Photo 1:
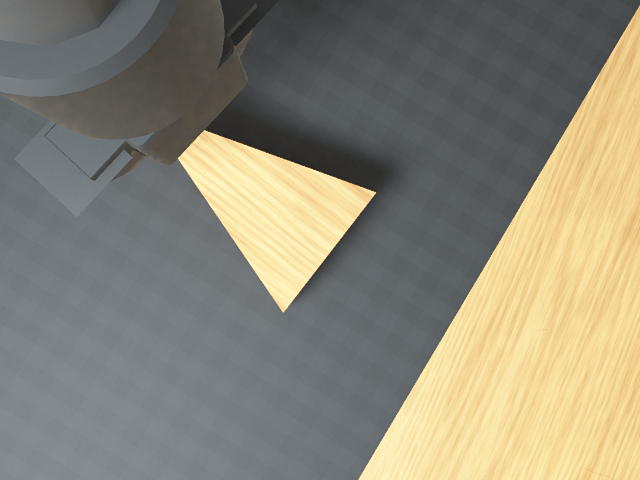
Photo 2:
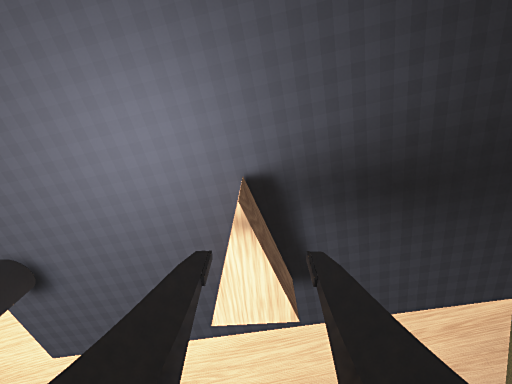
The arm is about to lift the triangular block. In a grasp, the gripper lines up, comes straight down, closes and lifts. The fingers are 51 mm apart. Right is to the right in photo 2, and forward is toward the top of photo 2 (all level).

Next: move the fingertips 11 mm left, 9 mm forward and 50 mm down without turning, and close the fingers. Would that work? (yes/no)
yes

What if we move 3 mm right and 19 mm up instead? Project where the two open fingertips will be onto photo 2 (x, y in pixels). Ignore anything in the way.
(210, 280) and (318, 280)

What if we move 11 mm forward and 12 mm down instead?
(214, 225) and (303, 225)

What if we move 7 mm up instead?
(209, 263) and (308, 263)

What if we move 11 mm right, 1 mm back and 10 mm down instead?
(234, 244) and (321, 244)

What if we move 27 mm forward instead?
(208, 211) and (310, 211)

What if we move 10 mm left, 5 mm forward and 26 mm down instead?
(204, 220) and (284, 221)

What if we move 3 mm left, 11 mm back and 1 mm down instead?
(209, 268) and (299, 269)
